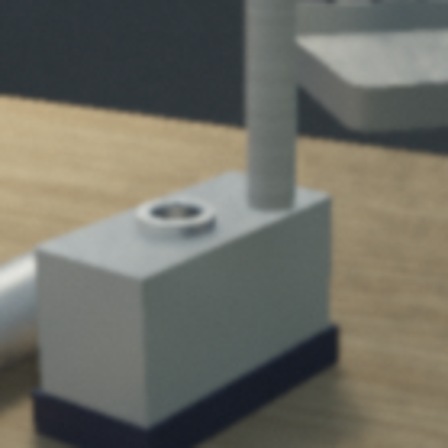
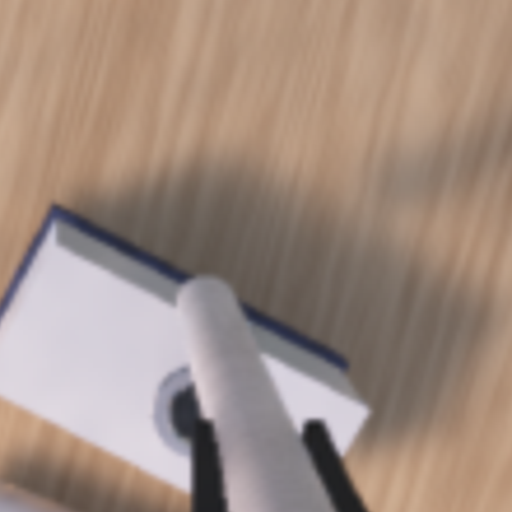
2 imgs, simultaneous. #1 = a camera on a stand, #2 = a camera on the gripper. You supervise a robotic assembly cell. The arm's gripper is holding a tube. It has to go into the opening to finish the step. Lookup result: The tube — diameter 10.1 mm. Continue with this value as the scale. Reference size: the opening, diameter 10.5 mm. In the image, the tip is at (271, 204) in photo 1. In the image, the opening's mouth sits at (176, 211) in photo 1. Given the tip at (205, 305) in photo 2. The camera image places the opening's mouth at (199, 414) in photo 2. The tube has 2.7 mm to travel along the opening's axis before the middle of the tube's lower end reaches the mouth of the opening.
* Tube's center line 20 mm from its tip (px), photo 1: (271, 109)
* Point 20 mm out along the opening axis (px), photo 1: (173, 117)
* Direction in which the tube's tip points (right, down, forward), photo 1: [-0.04, 0.94, 0.35]
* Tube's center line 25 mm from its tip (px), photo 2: (216, 336)
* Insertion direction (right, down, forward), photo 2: [0.00, -0.18, 0.98]
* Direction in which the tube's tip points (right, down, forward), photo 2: [0.02, -0.18, 0.98]
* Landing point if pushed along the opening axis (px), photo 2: (204, 301)
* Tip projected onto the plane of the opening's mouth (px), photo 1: (271, 217)

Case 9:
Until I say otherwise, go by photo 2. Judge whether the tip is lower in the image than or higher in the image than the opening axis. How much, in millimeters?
19.9 mm higher

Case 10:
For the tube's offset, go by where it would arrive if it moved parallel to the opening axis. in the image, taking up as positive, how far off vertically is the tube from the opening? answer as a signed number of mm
+19.9 mm

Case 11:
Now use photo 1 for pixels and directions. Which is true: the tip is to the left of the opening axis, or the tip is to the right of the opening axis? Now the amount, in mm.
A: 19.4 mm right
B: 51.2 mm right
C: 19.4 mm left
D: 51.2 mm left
A

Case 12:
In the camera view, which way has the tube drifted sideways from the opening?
To the right
